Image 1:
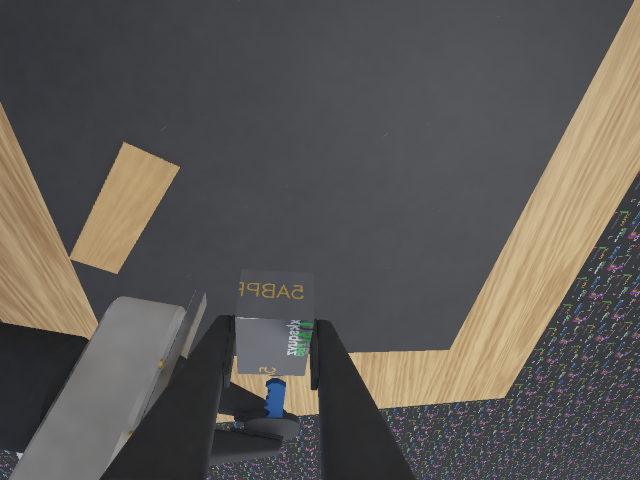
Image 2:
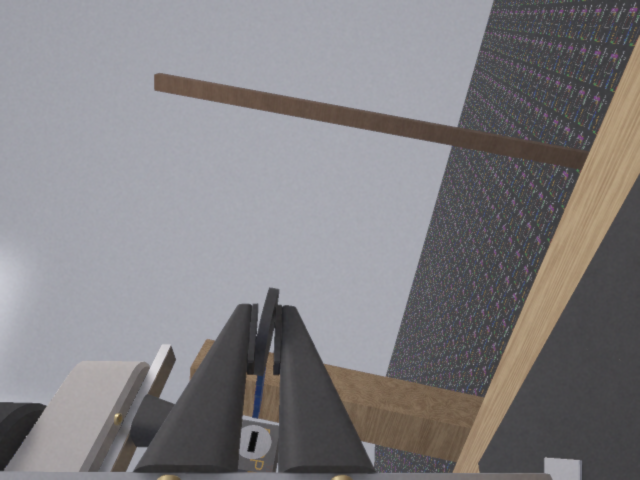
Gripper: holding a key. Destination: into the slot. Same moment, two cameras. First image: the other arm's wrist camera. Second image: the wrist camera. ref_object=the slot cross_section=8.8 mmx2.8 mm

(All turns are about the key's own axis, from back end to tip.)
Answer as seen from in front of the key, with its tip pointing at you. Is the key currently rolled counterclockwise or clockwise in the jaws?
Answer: counterclockwise

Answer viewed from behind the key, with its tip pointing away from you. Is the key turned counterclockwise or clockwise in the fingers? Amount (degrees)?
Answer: clockwise, 8°

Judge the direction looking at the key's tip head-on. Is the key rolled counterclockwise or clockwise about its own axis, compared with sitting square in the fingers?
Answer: counterclockwise

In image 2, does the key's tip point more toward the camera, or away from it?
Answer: away

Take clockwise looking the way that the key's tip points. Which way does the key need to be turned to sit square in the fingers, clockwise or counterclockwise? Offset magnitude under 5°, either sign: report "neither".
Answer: counterclockwise
